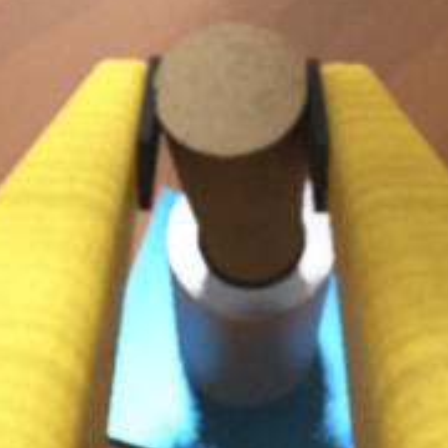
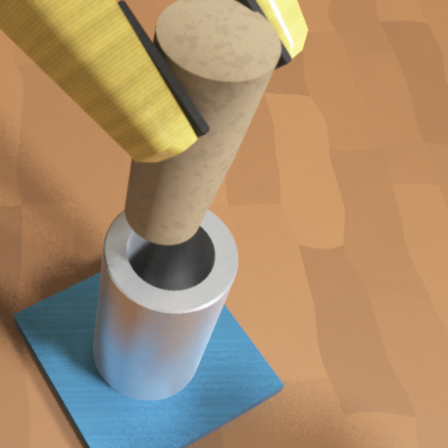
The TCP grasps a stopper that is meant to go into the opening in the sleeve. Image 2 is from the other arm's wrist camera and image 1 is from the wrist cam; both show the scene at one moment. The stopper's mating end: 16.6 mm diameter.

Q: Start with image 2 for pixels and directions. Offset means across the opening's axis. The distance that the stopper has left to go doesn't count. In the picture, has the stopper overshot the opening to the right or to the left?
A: It has overshot to the left.

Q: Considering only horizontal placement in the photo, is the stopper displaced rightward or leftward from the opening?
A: It's displaced leftward.

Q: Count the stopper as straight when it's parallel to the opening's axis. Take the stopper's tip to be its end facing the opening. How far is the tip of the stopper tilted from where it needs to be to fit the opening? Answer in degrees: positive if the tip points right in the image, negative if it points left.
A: -3°

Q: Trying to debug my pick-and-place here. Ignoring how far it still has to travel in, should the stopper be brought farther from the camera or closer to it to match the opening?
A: Closer

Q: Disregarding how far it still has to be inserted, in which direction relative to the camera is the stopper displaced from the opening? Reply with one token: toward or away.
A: away

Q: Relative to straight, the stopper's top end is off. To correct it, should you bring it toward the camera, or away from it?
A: toward
